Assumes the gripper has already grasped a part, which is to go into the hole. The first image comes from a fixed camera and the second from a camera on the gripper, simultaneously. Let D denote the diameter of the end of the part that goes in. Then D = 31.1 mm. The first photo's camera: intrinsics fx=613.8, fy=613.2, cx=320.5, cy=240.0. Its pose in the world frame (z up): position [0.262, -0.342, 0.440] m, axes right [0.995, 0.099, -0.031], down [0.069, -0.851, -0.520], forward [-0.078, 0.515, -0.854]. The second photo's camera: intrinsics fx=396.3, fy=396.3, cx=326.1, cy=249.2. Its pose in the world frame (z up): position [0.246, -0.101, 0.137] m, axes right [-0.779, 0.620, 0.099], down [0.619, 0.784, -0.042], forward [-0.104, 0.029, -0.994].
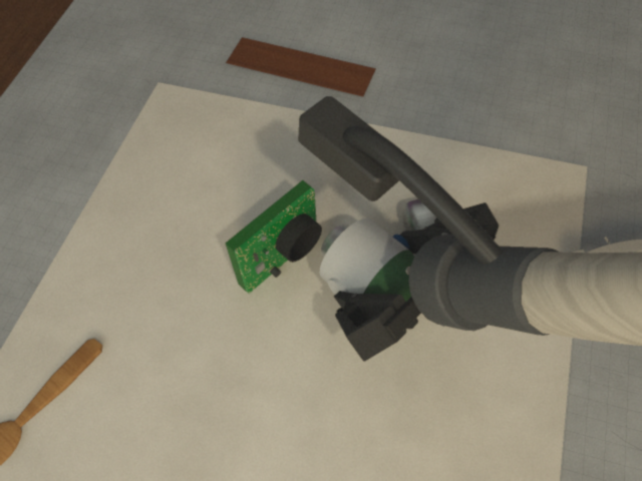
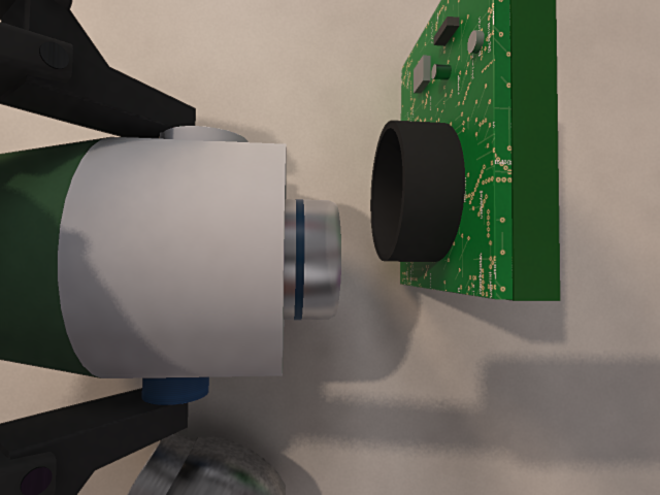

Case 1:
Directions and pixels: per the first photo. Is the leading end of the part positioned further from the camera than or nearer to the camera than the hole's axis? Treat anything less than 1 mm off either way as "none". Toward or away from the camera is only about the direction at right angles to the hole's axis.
further

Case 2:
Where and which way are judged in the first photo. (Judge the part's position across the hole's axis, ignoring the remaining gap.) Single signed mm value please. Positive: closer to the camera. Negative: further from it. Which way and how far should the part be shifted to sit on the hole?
6.7
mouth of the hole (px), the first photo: [305, 243]
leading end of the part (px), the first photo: [334, 239]
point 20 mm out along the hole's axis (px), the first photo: [323, 258]
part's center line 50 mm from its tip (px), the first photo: [382, 278]
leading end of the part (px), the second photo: [333, 259]
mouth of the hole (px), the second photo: [384, 192]
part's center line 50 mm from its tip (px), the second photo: [135, 257]
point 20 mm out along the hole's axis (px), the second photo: [310, 190]
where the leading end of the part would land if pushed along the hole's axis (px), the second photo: [384, 260]
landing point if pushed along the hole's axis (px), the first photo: [321, 228]
